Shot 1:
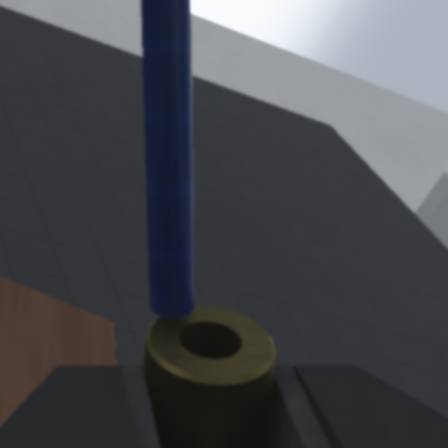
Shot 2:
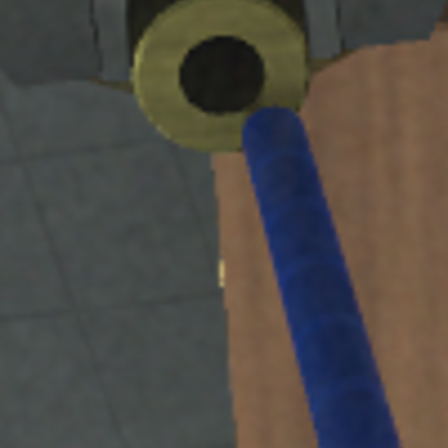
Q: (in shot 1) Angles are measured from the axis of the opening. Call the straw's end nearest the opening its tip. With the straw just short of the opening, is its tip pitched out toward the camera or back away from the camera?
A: Out toward the camera
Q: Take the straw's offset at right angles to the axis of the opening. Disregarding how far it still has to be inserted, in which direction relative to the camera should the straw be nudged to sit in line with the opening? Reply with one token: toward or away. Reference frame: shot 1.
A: toward
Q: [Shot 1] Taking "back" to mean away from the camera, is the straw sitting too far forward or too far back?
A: too far back
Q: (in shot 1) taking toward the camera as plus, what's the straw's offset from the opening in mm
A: -3.9 mm
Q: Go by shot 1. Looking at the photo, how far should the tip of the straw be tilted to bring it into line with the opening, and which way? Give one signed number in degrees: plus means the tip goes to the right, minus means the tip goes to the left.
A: -4°
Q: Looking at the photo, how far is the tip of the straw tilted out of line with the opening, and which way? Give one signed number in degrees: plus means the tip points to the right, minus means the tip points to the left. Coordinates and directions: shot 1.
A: 4°
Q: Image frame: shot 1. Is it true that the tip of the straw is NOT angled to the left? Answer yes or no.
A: yes
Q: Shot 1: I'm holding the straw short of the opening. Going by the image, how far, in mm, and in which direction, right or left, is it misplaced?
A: 4.0 mm, left
